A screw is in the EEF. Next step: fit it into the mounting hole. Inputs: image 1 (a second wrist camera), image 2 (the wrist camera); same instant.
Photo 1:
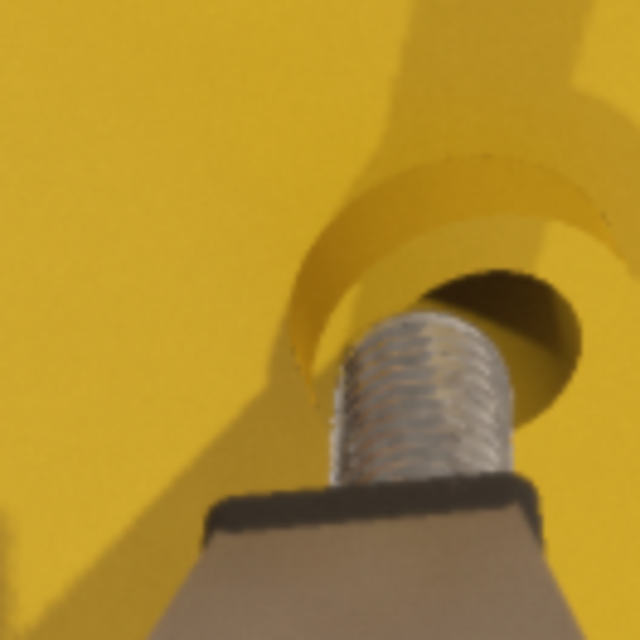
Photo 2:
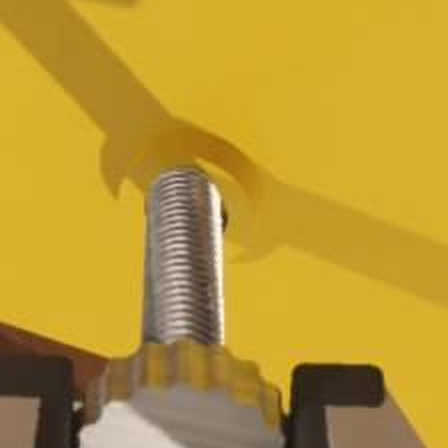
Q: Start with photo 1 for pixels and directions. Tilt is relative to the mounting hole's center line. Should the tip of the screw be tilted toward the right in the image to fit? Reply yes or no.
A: no
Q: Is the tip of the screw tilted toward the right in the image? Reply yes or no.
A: yes
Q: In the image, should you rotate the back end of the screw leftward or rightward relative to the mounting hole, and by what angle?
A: Rightward, 9°
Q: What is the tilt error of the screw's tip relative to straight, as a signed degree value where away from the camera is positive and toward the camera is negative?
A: +16°
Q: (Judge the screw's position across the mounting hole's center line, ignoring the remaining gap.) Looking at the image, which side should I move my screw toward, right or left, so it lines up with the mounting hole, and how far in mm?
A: Right, 2.8 mm
